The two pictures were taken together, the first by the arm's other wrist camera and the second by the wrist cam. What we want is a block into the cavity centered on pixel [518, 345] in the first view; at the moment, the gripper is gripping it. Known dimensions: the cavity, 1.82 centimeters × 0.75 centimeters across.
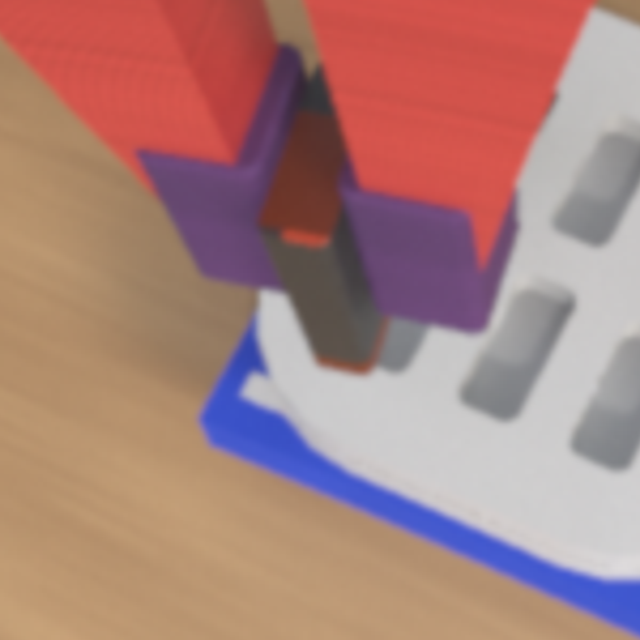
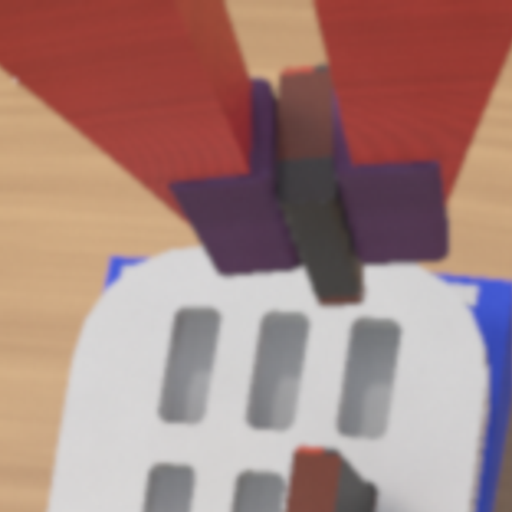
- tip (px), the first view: (366, 294)
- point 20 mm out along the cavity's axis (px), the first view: (525, 272)
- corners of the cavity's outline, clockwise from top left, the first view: (522, 268), (582, 294), (513, 427), (452, 399)
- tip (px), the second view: (340, 245)
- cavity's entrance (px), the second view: (277, 370)
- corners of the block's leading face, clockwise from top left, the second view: (315, 189), (363, 185), (365, 304), (316, 308)
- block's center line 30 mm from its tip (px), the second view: (307, 134)
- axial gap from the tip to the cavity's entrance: 24.7 mm
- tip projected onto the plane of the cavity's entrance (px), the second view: (369, 306)
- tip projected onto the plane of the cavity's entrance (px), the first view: (377, 383)
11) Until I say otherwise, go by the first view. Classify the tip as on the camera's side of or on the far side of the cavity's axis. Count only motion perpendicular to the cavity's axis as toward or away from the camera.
camera's side
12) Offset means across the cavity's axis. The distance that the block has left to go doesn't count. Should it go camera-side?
No.
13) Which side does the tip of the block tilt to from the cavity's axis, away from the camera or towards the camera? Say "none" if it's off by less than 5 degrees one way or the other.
none
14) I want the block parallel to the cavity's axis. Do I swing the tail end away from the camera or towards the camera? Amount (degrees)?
away, 1 degree
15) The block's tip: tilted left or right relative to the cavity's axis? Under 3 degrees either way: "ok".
right
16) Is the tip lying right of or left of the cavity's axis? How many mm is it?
left, 15.7 mm
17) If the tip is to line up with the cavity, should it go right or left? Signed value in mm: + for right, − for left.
15.7
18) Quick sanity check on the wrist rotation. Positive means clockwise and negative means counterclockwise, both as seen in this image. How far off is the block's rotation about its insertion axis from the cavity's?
-10°
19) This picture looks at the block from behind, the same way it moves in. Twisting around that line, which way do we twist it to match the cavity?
Clockwise.
